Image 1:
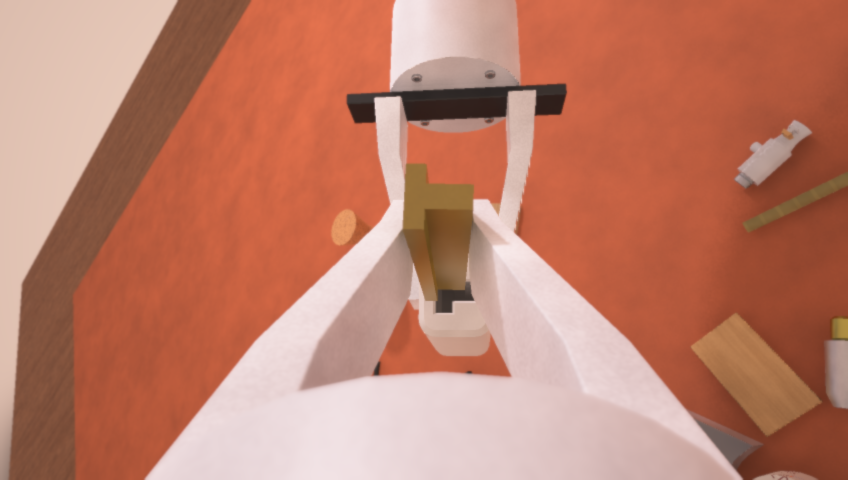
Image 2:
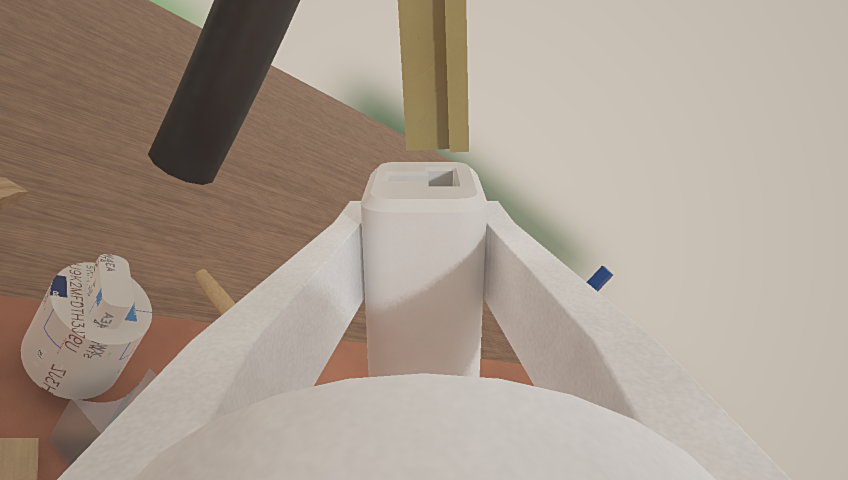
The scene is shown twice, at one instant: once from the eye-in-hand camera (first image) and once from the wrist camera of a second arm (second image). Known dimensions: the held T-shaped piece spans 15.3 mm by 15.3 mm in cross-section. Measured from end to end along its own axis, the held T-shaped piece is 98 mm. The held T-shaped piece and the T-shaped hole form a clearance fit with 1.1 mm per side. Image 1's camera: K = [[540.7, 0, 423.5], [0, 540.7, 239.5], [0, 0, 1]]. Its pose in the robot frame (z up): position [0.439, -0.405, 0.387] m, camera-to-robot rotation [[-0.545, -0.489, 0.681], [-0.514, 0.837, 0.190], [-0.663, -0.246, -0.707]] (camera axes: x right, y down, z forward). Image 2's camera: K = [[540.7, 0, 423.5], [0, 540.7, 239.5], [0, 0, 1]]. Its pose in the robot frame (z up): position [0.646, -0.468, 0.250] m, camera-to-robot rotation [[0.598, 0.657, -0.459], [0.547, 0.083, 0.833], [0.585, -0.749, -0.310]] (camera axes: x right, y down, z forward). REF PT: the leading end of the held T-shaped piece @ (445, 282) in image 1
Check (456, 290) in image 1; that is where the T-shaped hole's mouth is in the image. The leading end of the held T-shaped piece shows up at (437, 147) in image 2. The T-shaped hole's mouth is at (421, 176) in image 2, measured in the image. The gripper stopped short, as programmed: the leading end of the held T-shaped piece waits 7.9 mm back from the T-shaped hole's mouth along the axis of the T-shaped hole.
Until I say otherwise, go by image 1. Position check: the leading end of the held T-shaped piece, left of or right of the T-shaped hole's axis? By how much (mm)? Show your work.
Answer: Tip at (445, 282), T-shaped hole at (456, 290)
Gap along the axis ≈ 7.9 mm
Pushed straight in, it lands at (446, 286)
Its miss has a component of 10.1 px left
Scale that way ≈ 2.46 px/mm
Offset = 10.1 / 2.46 = 4.1 mm
Answer: 4.1 mm left

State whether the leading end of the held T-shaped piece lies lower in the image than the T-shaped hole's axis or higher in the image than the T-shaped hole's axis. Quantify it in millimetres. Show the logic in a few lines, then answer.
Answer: Tip at (445, 282), T-shaped hole at (456, 290)
Gap along the axis ≈ 7.9 mm
Pushed straight in, it lands at (446, 286)
Its miss has a component of 4.6 px up in the image
Scale that way ≈ 2.41 px/mm
Offset = 4.6 / 2.41 = 1.9 mm
Answer: 1.9 mm higher

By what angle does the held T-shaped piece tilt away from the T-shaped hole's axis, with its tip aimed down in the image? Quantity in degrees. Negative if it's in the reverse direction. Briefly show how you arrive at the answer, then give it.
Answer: Tip at (445, 282)
50 mm back along its center line: (442, 250)
If it were straight, that would be at (435, 244)
The difference has a component of 6.3 px down in the image
At about 3.14 px/mm, that's 6.3 / 3.14 = 2.0 mm
Its tail end leans asin(2.0 / 50) = 2° that way, so its tip points up in the image
Answer: -2
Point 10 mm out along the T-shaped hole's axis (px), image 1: (455, 285)
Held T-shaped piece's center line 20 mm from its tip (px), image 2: (434, 63)
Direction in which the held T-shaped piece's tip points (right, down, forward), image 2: [0.05, 0.94, 0.33]
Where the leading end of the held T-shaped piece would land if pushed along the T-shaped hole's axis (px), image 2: (437, 178)
